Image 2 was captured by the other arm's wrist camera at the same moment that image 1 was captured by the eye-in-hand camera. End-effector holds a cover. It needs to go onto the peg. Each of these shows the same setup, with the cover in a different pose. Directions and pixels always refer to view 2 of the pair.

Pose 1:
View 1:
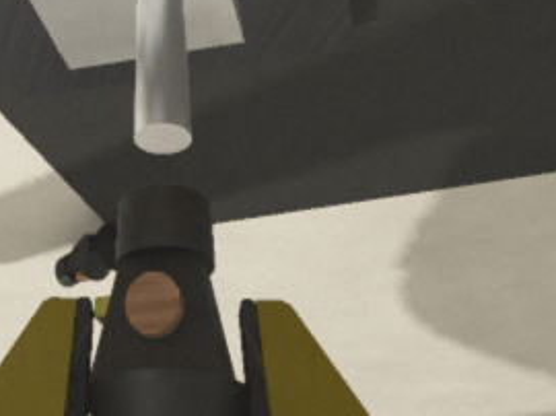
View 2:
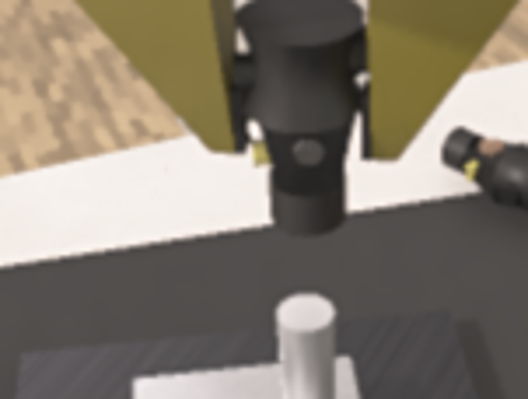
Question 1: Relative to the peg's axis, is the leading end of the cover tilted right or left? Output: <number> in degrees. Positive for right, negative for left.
0.0
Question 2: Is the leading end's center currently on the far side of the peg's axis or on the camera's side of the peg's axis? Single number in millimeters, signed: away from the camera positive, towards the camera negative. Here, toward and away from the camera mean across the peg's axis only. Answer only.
9
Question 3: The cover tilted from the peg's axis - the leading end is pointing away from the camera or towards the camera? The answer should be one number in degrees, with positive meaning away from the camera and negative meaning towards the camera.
0.0
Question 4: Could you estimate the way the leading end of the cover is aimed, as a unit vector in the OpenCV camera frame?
[0.00, 0.78, 0.62]

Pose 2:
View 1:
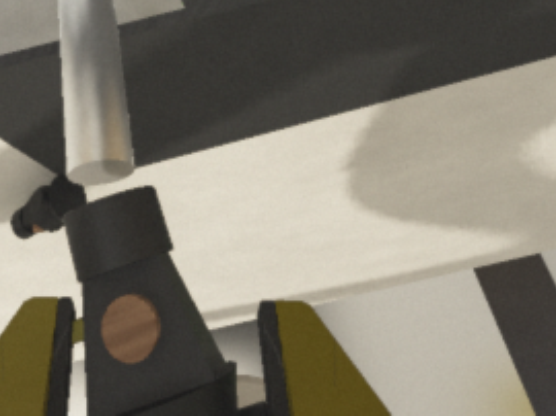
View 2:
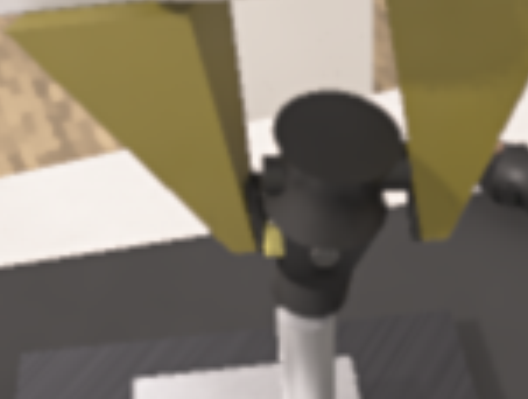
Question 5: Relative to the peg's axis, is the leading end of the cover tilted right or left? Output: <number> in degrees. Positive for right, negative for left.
-8.4
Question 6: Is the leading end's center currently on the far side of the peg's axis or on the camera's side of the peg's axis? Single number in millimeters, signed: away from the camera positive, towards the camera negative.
1
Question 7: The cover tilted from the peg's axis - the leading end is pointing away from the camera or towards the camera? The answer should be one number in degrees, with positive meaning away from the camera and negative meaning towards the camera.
12.8
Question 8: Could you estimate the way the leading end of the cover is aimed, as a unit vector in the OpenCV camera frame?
[-0.16, 0.63, 0.76]
